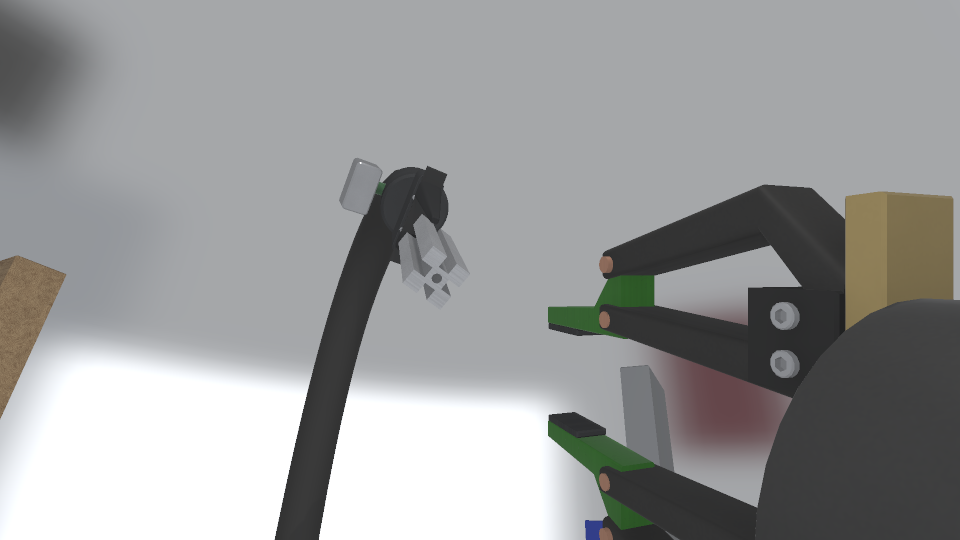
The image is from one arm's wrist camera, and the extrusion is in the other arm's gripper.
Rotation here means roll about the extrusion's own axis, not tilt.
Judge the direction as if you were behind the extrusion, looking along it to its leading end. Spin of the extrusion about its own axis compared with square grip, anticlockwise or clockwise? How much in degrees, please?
Anticlockwise, 17°
